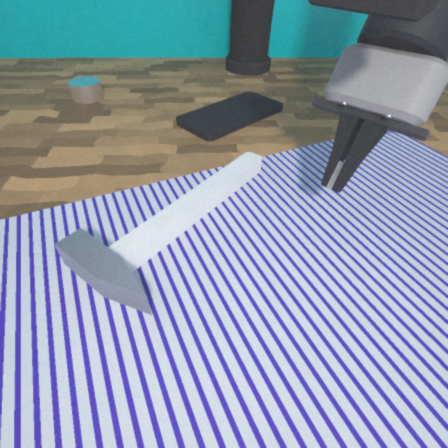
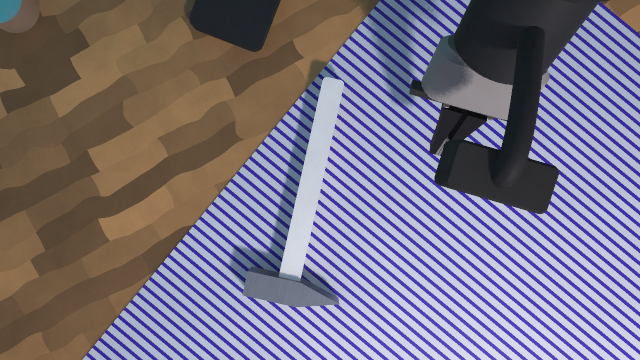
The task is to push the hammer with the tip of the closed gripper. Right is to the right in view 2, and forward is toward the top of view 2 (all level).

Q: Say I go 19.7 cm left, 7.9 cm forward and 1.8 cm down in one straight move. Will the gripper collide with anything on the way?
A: No
